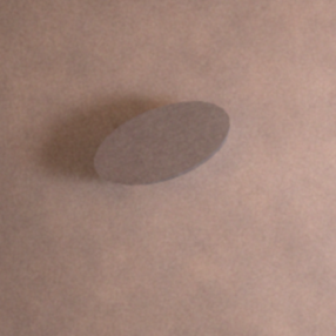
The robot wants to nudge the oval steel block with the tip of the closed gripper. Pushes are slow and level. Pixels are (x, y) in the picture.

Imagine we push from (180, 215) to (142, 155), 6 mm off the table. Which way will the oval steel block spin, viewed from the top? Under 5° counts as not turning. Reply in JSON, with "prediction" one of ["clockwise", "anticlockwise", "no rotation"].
{"prediction": "clockwise"}
